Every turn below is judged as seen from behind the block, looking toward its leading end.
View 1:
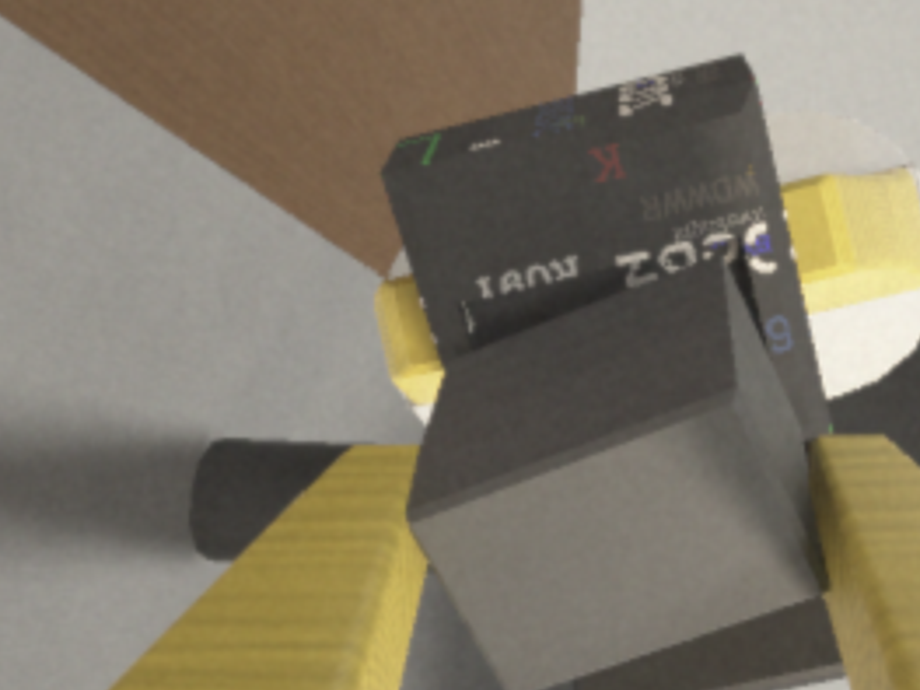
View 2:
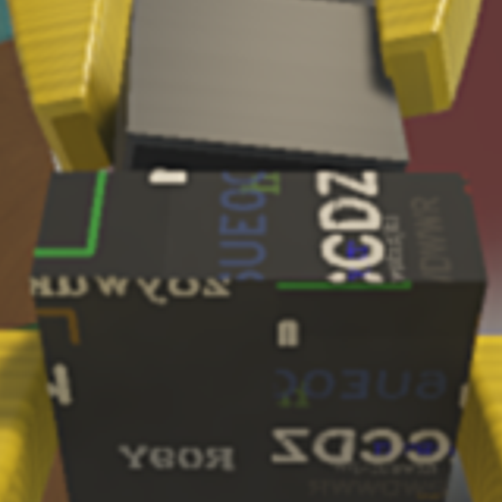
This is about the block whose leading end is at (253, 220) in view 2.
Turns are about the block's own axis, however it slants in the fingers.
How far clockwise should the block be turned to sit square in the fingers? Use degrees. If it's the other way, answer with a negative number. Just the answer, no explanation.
23
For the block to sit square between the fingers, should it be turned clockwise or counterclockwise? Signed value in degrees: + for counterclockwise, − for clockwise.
-23
